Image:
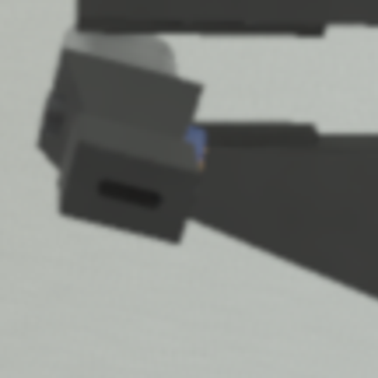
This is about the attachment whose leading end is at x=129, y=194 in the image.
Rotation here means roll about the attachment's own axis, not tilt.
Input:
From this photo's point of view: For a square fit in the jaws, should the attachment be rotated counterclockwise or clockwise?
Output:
counterclockwise
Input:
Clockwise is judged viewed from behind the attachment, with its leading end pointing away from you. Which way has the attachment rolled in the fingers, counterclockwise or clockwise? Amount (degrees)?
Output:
14° counterclockwise
